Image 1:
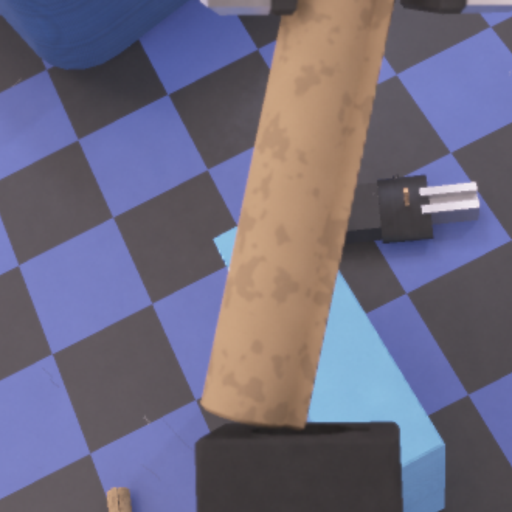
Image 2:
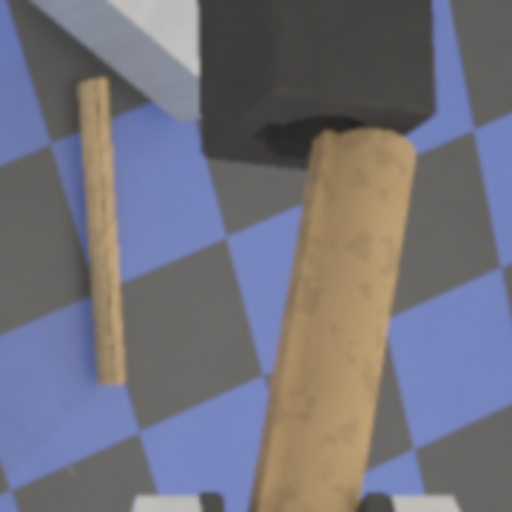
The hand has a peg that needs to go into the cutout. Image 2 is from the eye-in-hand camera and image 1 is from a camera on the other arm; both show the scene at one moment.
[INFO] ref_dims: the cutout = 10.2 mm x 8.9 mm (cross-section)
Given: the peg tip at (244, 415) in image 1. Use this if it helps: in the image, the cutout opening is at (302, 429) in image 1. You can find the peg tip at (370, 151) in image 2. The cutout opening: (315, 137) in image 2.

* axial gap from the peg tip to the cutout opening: 1.4 mm
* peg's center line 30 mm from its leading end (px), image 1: (317, 70)
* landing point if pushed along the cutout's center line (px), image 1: (245, 431)
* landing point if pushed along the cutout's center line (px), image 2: (369, 137)
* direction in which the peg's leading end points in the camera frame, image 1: [-0.21, 0.98, 0.00]
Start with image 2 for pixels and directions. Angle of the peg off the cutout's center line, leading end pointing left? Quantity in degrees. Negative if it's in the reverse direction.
-10
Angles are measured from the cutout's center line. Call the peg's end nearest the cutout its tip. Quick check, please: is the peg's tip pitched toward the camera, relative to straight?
No
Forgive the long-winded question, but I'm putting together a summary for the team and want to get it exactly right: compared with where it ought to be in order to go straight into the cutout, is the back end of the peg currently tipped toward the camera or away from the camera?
Toward
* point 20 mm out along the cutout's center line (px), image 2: (322, 353)
